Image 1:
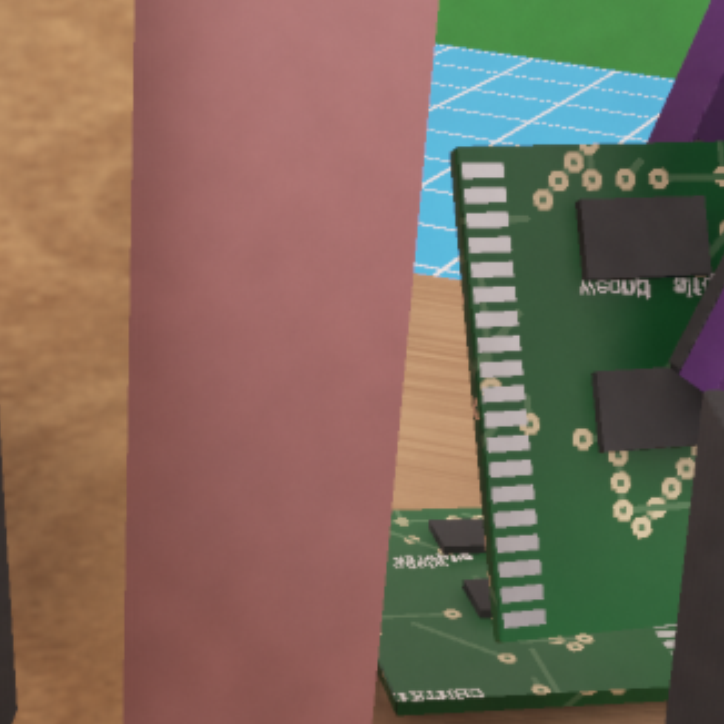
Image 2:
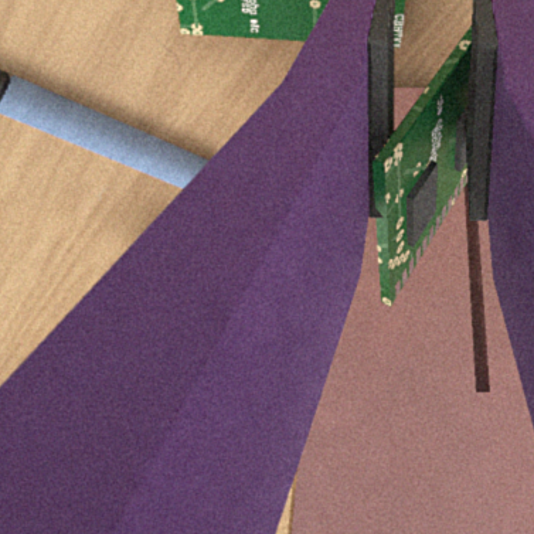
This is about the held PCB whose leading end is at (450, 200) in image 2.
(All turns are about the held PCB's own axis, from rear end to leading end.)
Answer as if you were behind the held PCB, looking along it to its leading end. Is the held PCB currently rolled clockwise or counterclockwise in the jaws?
clockwise
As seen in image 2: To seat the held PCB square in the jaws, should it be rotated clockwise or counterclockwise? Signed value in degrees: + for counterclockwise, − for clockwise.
27
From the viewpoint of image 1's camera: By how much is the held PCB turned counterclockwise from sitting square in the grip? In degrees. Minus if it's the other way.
27
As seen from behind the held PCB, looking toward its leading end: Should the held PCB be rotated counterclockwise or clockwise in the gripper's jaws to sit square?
counterclockwise
